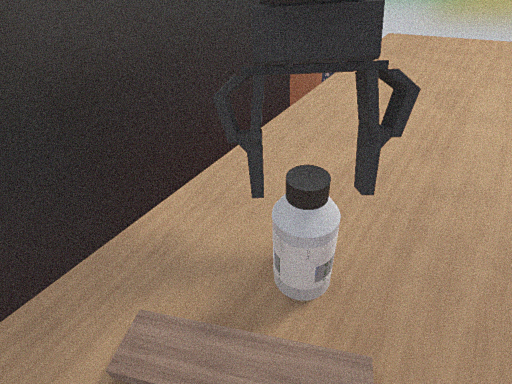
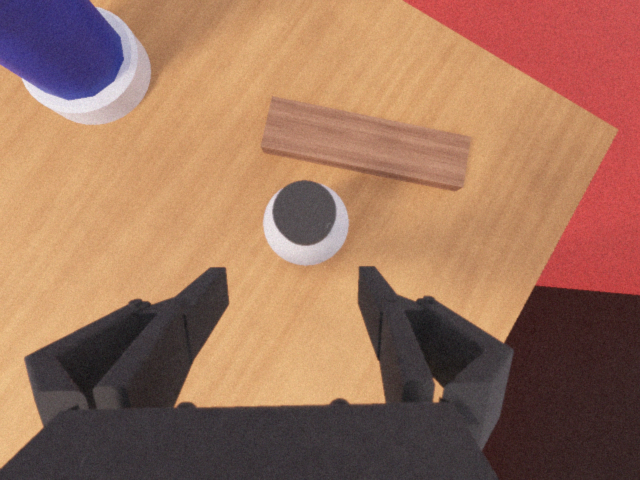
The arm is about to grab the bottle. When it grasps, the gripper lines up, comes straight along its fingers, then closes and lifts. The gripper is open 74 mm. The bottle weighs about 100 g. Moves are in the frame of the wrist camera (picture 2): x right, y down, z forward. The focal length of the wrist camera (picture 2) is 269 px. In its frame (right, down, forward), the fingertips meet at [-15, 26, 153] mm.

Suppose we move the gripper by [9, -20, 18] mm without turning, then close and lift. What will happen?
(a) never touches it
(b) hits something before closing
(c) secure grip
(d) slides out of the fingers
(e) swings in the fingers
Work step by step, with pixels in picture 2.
Open fingertips: [251, 249] and [367, 248]
Their height above the table: 46 mm
Way in: clear.
The fingers overlap it by 36 mm from their tips.
Width at the pads: 45 mm
Once gripped, the pads press on it about 5° from head-on.
Weight: about 100 g
Center of mass: [307, 229]
The pads can hold that.
Answer: c
